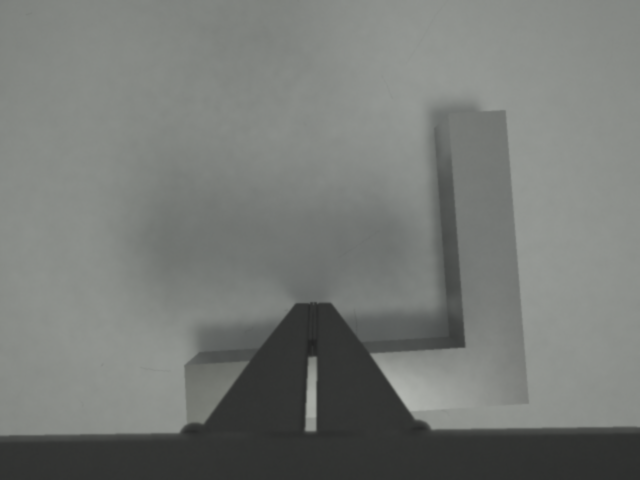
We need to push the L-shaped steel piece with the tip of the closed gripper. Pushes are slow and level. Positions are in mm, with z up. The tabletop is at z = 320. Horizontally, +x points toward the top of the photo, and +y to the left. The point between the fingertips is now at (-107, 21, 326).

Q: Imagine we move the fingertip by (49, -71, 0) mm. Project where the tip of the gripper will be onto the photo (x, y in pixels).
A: (500, 179)

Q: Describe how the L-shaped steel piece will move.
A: It slides, and turns clockwise by about 15° (seen from above).
